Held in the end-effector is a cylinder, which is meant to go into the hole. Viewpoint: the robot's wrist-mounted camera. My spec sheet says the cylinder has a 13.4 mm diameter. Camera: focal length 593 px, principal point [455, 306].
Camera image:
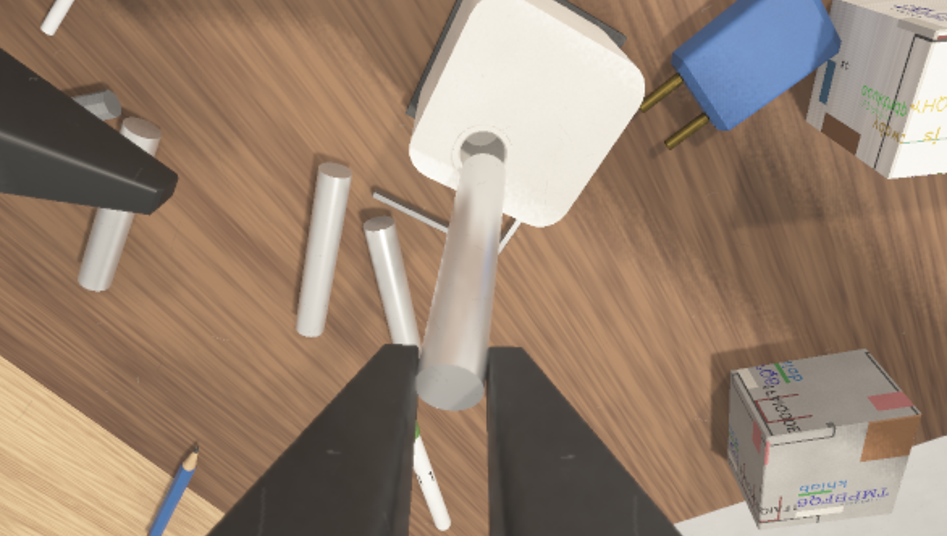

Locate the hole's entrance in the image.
[482, 155]
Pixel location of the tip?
[483, 174]
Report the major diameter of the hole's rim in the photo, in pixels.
46
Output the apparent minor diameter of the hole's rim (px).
43
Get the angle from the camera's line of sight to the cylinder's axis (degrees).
29.3
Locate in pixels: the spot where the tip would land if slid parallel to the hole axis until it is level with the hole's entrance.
[482, 164]
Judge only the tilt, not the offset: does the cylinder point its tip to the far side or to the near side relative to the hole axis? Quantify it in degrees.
5.3° to the near side
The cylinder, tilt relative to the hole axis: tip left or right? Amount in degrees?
6.5° right
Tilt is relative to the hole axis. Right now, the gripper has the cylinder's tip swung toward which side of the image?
Right
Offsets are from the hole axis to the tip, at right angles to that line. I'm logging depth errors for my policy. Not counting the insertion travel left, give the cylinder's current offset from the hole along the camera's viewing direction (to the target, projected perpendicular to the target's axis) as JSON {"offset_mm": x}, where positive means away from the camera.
{"offset_mm": 2.8}
